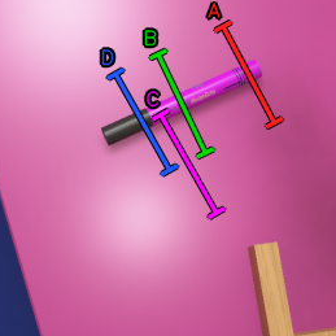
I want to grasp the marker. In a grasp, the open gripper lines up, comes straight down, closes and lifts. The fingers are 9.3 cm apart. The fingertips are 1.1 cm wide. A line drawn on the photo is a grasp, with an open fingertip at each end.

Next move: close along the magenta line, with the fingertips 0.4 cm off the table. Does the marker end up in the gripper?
No
